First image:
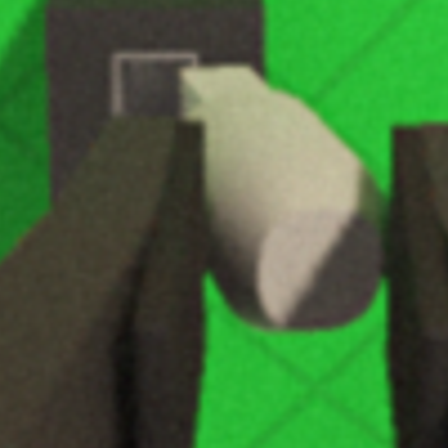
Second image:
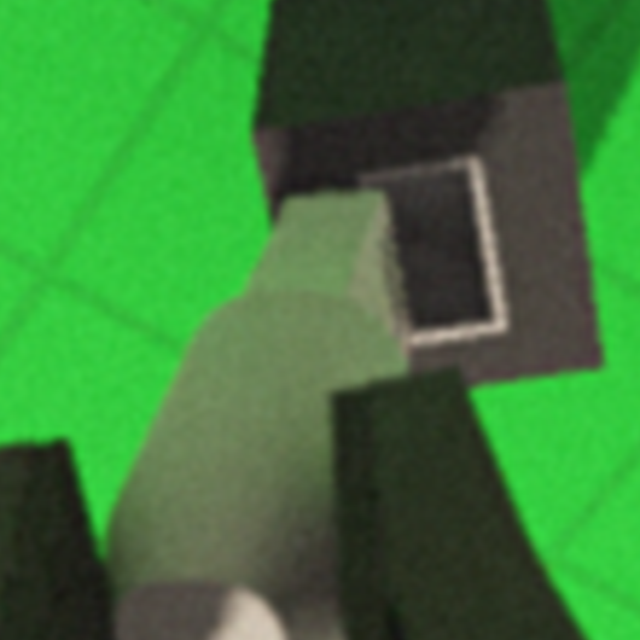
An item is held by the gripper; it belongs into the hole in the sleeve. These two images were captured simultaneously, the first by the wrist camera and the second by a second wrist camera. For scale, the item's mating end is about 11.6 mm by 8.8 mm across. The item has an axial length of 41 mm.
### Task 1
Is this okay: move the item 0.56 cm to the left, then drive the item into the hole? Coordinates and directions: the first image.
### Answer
Not yet. Tilt the item's tail end 11° to the left and 3° away from the viewer, pivoting on its tip. Then make that move, and guide it straight in.
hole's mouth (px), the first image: (156, 117)
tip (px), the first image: (214, 125)
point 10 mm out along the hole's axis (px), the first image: (153, 151)
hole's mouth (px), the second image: (433, 253)
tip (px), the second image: (351, 268)
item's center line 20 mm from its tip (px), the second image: (287, 433)
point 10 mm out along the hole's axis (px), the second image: (436, 320)
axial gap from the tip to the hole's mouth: 0.12 cm
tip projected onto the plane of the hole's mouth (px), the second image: (351, 260)
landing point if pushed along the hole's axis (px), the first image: (214, 121)
